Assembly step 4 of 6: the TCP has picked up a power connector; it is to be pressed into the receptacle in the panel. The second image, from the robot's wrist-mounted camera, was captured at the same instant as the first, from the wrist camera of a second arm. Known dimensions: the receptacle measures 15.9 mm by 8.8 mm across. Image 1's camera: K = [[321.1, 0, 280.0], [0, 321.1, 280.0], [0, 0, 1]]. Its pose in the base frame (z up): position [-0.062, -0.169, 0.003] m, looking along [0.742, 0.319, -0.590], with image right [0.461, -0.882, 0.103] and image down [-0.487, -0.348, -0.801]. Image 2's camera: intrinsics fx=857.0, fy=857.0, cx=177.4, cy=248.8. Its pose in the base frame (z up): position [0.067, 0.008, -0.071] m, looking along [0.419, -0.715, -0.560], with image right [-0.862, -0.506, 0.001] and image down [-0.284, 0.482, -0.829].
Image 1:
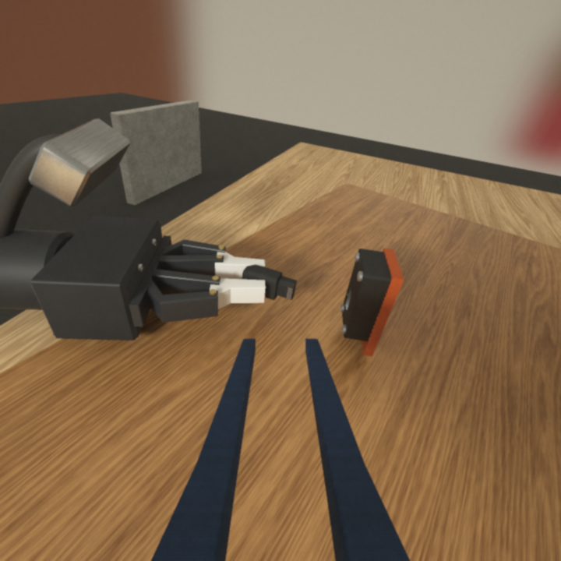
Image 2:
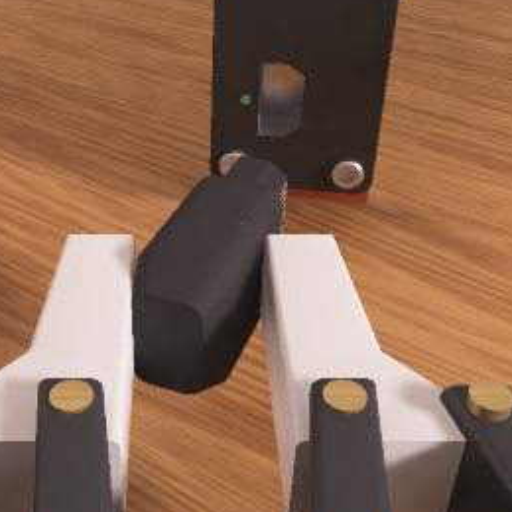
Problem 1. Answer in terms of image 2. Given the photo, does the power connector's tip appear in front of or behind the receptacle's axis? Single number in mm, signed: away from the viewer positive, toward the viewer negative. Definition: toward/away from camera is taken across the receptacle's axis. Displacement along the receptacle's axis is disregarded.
0
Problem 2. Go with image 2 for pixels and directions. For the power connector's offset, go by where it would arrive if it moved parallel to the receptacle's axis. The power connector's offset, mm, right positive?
-1 mm
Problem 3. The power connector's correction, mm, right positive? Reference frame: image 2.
1 mm
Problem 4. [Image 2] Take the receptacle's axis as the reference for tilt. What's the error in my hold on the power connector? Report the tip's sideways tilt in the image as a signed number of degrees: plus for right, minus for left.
13°
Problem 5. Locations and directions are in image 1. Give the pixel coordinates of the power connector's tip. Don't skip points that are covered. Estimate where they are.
(294, 291)
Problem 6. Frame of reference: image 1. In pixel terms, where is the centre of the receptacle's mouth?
(348, 300)
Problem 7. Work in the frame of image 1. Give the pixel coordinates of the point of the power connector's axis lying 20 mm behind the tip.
(269, 283)
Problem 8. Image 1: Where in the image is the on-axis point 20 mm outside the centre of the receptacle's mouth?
(321, 296)
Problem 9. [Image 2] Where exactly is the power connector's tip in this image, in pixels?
(262, 200)
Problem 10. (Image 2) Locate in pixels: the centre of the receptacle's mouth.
(280, 101)
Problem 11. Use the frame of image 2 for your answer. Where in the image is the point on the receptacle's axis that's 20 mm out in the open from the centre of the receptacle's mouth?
(274, 146)
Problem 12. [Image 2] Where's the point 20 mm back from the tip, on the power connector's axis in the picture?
(220, 263)
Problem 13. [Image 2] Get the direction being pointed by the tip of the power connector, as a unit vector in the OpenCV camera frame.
[0.38, -0.51, 0.77]
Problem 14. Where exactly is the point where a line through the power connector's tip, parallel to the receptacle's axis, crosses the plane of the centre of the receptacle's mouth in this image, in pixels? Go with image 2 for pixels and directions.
(277, 99)
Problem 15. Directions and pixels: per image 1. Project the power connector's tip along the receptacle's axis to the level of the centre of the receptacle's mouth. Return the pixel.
(348, 299)
